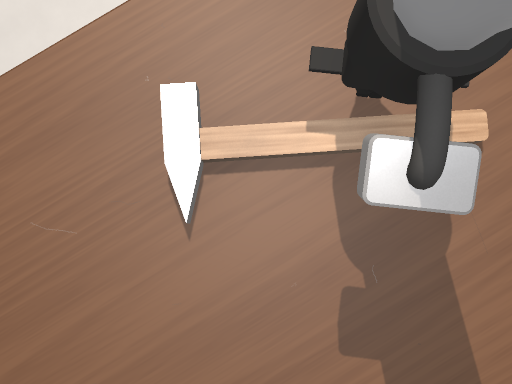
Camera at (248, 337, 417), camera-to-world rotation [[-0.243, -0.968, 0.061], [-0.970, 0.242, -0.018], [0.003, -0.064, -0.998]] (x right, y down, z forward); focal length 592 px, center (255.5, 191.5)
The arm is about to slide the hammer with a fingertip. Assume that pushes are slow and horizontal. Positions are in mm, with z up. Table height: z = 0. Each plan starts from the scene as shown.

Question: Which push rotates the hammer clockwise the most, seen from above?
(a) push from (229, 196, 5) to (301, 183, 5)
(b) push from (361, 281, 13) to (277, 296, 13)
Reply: (b)

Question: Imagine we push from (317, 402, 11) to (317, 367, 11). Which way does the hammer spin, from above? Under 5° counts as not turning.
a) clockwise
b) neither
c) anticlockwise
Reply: b

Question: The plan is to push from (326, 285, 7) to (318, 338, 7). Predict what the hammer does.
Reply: It slides, and turns clockwise by about 10° (seen from above).

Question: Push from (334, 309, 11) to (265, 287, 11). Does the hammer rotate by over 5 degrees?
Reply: Yes.

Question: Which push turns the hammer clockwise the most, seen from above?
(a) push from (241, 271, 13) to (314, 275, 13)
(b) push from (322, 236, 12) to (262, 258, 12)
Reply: (b)

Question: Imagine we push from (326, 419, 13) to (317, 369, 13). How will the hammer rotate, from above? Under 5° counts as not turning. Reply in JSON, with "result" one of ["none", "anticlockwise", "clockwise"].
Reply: {"result": "none"}

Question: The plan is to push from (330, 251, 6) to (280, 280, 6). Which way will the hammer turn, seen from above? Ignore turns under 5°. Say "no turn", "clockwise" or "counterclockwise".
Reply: clockwise

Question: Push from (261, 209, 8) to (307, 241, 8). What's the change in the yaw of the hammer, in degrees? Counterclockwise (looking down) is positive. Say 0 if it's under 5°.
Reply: 15

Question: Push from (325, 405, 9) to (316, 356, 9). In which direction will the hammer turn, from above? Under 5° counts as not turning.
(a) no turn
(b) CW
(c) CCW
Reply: a

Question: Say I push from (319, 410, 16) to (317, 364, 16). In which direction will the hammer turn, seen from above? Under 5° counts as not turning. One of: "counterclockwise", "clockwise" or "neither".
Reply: neither
